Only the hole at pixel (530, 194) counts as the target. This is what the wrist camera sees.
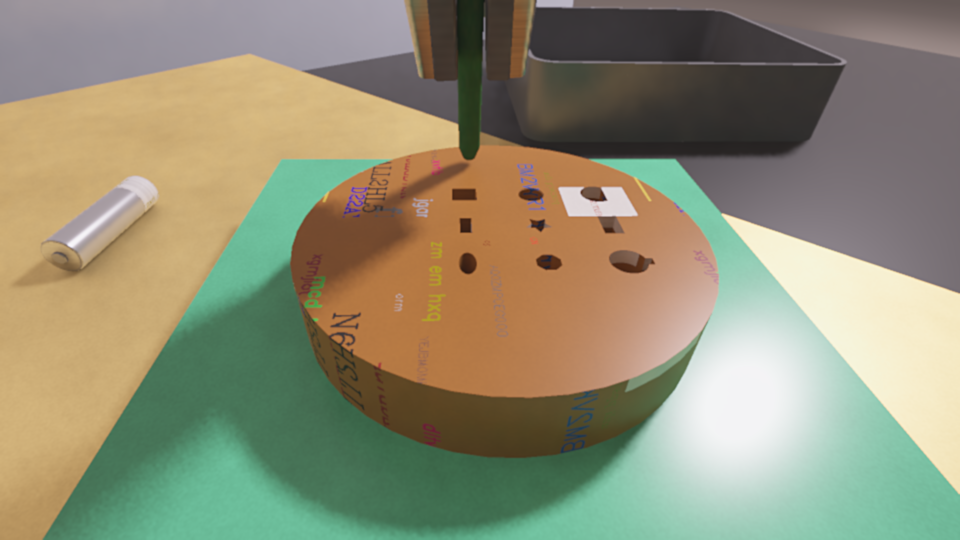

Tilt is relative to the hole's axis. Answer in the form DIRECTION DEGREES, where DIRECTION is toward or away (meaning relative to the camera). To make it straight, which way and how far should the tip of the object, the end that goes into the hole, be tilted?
toward 16.9
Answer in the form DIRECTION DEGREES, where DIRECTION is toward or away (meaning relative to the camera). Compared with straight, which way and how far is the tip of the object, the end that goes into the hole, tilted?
away 16.9
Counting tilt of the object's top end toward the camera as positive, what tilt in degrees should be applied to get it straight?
-16.9°
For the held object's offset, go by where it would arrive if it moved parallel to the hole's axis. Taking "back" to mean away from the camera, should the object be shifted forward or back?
forward
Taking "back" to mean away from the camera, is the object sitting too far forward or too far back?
too far back
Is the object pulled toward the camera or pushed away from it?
pushed
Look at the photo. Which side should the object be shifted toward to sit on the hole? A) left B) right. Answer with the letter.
B
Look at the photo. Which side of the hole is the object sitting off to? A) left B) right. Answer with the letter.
A
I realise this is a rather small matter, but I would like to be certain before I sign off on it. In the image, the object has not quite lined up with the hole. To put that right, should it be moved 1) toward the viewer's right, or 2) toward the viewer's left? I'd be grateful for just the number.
1
